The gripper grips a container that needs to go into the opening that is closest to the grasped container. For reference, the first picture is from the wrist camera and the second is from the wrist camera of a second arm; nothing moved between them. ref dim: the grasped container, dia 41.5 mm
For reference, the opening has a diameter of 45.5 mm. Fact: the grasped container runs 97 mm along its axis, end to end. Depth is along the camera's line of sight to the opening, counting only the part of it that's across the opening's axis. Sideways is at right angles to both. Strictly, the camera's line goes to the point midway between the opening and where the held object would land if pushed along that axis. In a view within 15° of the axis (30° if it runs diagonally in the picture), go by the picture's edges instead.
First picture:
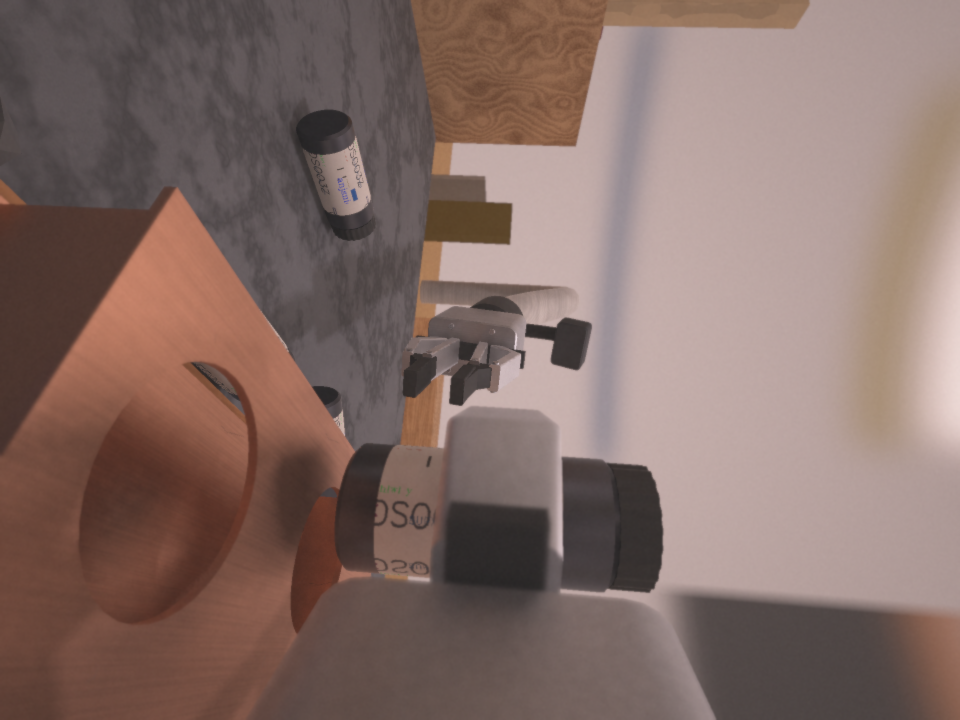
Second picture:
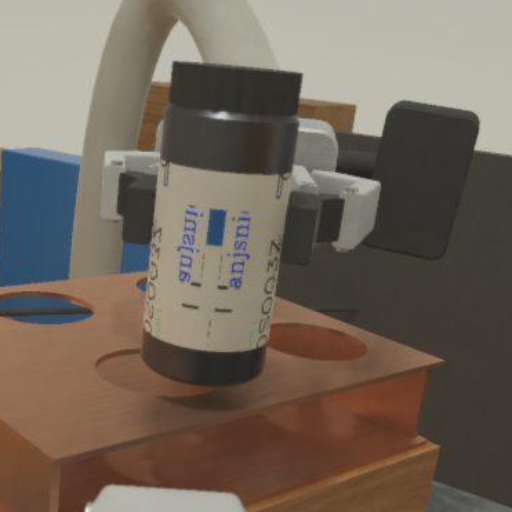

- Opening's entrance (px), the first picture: (322, 558)
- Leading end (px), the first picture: (354, 504)
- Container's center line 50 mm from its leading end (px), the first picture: (501, 515)
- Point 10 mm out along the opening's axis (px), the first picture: (352, 560)
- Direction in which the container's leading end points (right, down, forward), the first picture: [-1.00, -0.06, 0.06]
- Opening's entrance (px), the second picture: (159, 370)
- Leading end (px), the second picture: (201, 365)
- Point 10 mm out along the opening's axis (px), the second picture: (162, 344)
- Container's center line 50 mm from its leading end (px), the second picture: (219, 219)
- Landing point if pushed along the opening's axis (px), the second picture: (198, 386)
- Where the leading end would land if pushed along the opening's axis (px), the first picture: (332, 502)
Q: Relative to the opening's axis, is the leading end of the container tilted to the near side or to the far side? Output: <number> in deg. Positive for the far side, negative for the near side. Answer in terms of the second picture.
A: 0
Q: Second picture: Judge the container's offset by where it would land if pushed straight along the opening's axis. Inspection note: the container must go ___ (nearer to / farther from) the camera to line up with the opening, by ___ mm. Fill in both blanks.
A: Farther from, 10 mm
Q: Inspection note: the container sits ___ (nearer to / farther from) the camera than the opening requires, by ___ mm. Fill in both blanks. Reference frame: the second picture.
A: Nearer to, 10 mm
